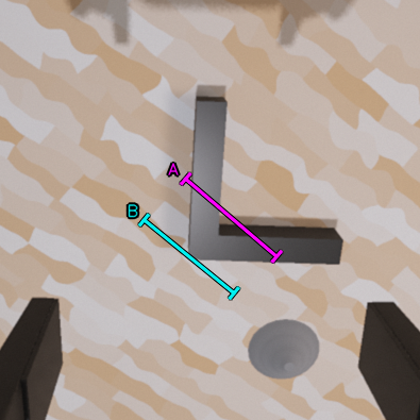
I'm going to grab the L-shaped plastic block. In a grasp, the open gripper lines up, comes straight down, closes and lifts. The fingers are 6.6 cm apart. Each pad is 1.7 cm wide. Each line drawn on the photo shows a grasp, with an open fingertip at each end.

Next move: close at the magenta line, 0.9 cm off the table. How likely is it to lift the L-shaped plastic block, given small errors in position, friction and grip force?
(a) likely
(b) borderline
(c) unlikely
c
